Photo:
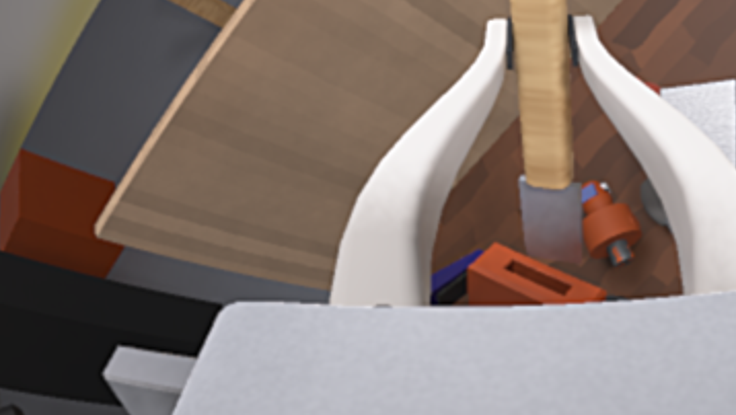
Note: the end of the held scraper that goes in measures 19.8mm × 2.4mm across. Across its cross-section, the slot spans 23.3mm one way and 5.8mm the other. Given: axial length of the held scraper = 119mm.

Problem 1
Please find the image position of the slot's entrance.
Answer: (538, 276)

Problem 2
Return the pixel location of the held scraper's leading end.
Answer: (554, 258)

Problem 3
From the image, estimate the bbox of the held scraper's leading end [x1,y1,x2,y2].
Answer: [527, 253, 582, 264]

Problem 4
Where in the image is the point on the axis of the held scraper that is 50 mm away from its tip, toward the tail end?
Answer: (547, 140)

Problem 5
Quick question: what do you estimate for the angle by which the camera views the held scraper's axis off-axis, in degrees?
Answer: 45 degrees

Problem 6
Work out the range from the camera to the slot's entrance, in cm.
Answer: 22.2 cm

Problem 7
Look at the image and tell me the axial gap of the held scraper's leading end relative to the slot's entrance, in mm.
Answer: 1.1 mm

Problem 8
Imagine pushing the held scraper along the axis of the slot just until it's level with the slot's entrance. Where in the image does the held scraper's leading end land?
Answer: (554, 261)

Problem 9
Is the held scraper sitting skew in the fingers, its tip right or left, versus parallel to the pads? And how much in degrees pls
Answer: Right, 1 degree

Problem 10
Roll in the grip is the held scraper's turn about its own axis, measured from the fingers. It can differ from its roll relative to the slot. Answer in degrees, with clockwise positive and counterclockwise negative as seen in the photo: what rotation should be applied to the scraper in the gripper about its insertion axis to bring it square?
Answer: -18°

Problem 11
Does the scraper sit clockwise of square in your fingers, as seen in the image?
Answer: Yes

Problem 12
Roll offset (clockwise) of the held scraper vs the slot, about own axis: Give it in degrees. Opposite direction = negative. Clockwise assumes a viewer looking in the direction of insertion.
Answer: -14

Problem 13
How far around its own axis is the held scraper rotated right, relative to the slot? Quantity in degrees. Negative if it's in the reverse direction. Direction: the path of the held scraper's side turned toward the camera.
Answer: 14

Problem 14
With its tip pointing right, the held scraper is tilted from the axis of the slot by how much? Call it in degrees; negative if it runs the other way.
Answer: 6

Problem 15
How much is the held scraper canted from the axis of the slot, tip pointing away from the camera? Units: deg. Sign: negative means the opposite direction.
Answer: 3

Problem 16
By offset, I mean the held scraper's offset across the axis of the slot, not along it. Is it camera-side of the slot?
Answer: No.
